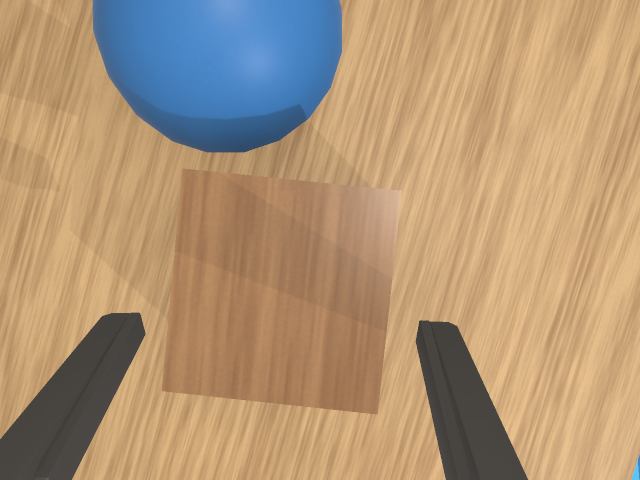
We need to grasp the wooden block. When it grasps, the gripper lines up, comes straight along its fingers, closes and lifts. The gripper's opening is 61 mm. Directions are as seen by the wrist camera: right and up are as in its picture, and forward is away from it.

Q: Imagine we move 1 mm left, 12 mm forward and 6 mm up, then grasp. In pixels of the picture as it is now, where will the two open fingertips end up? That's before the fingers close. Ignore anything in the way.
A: (159, 289) and (403, 295)

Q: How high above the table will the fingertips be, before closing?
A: 20 mm

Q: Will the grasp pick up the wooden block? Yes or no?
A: Yes

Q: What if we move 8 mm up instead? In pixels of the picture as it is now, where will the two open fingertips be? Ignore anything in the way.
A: (143, 288) and (417, 295)
